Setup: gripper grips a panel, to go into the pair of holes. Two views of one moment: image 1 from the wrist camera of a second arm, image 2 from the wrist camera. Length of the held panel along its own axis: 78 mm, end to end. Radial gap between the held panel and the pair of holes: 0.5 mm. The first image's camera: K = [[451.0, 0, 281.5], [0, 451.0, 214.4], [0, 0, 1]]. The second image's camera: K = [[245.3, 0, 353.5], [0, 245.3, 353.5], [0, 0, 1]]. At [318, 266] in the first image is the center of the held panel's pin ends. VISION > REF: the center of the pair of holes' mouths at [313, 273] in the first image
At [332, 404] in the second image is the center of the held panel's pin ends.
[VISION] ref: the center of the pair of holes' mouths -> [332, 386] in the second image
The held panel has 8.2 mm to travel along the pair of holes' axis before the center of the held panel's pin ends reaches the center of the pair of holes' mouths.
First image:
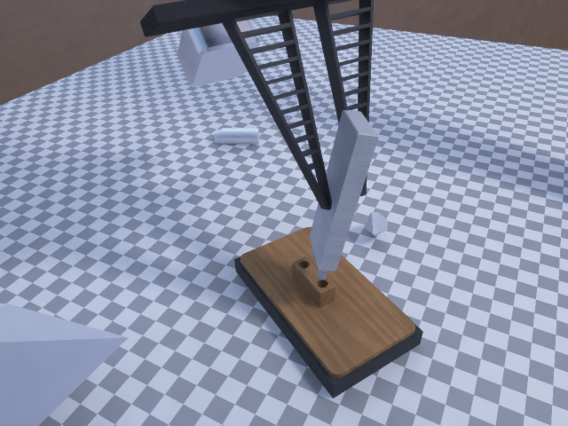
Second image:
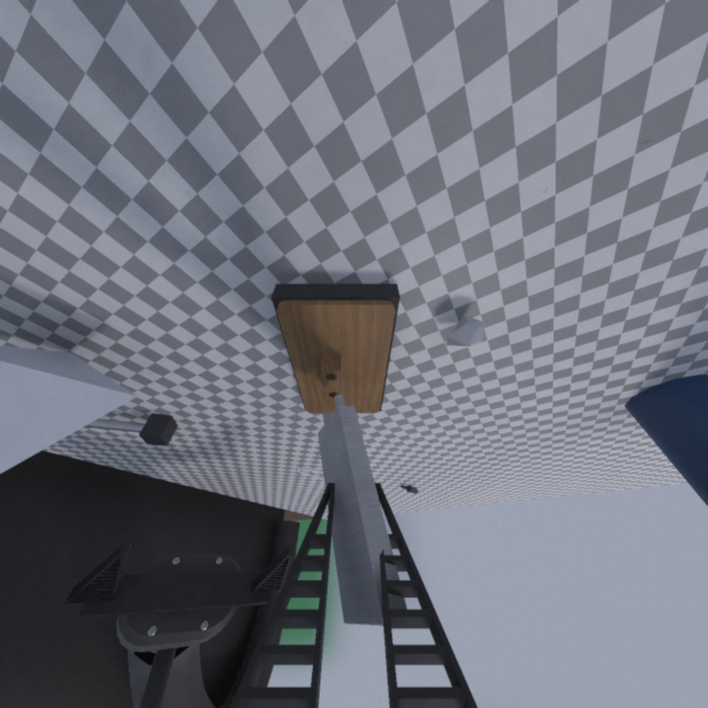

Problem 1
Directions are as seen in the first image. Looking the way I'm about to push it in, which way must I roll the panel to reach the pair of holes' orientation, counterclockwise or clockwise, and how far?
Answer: Counterclockwise, 26°.

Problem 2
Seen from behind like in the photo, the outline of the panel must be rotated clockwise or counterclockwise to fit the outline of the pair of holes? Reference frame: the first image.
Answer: counterclockwise

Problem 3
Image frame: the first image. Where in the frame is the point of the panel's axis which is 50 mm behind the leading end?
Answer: [343, 180]

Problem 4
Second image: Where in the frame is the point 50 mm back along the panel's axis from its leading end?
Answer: [353, 516]

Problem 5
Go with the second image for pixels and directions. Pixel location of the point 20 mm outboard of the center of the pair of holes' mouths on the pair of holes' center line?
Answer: [330, 422]

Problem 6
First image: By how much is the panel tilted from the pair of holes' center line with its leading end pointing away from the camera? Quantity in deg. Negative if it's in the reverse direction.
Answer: -7

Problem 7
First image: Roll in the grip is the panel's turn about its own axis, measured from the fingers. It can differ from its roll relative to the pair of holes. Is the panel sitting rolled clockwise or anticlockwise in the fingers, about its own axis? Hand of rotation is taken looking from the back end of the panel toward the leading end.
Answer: Clockwise

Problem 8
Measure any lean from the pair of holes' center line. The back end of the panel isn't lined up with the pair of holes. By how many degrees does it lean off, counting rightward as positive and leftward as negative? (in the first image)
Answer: +11°

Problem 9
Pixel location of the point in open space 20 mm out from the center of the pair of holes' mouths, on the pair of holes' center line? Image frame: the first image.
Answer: [313, 244]

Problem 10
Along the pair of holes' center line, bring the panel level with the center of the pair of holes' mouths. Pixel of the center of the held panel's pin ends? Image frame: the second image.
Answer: [333, 391]

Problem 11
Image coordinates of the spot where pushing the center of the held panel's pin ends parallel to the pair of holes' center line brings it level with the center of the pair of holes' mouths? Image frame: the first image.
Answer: [317, 278]

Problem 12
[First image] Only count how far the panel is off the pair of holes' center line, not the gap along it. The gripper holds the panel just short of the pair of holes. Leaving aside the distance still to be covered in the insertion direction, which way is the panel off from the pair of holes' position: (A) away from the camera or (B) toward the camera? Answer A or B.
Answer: B

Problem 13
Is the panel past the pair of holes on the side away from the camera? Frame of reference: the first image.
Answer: No

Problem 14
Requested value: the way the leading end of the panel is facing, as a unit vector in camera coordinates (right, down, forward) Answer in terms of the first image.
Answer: [-0.18, 0.83, 0.52]
